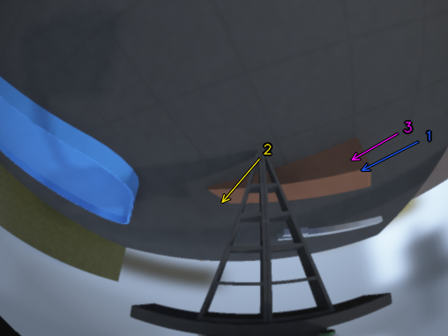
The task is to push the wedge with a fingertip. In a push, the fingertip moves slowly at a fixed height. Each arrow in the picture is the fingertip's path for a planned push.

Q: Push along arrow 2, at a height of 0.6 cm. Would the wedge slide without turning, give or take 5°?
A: No
